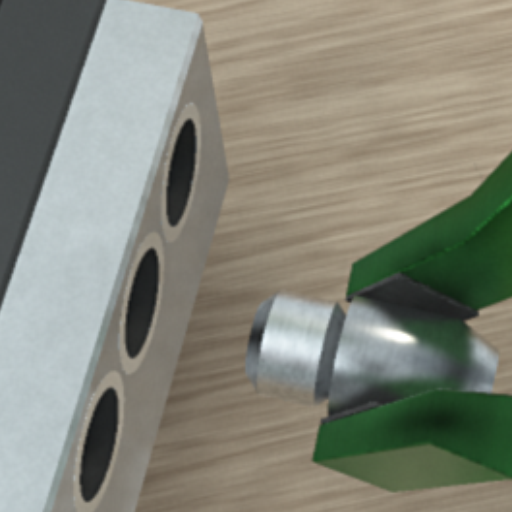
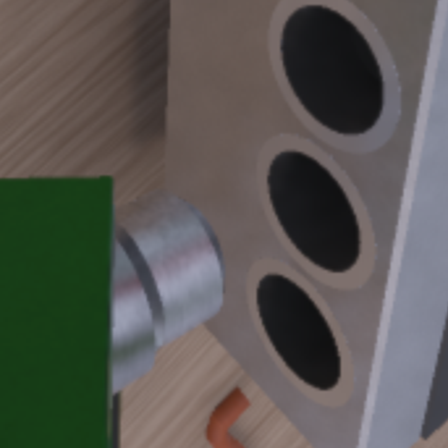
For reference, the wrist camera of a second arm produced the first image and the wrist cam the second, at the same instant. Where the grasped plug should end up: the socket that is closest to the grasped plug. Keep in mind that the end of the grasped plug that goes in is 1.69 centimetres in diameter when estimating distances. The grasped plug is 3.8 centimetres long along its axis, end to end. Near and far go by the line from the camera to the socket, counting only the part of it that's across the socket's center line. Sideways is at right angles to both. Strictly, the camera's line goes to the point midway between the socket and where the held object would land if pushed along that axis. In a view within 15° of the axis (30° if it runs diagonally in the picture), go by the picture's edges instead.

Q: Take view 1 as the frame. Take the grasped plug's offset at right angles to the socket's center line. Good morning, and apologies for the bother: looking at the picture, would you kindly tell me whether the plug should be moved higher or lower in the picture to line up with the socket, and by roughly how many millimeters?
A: Higher, by 2.0 mm

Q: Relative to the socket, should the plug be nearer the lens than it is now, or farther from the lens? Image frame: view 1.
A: Nearer
